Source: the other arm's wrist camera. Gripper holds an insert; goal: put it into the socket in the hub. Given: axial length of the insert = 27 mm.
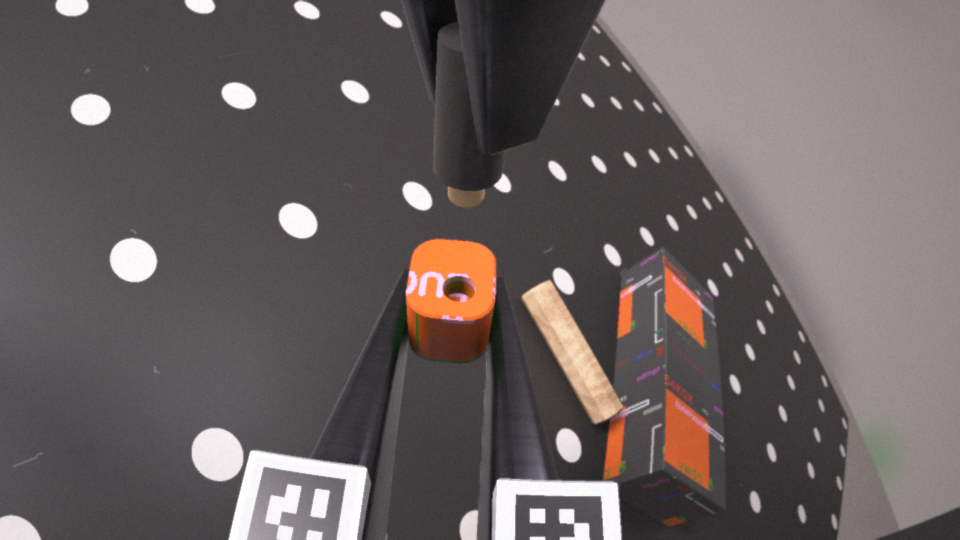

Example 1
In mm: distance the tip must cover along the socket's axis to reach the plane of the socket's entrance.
23.3 mm
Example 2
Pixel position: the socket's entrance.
(459, 288)
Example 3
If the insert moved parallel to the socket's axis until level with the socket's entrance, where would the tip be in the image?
(458, 287)
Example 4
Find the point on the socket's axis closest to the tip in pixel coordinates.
(466, 196)
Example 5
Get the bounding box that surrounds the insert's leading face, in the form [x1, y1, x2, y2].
[447, 183, 483, 208]
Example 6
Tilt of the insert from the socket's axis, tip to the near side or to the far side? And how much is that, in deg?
far side, 1°
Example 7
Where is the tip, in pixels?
(465, 195)
